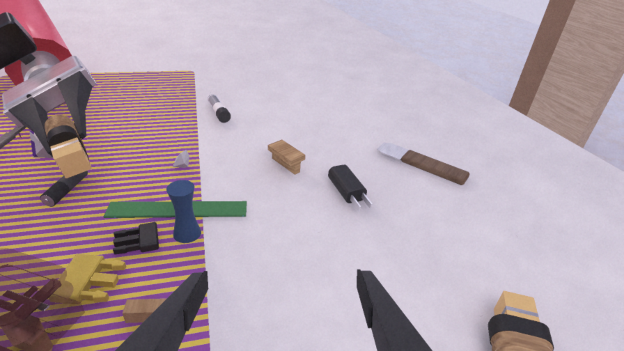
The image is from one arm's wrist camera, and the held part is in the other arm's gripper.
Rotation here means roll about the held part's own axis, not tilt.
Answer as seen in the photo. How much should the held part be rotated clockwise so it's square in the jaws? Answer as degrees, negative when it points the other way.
-13

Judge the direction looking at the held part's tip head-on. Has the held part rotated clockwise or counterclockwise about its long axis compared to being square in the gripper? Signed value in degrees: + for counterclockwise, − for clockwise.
-13

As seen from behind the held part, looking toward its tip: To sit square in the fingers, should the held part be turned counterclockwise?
No
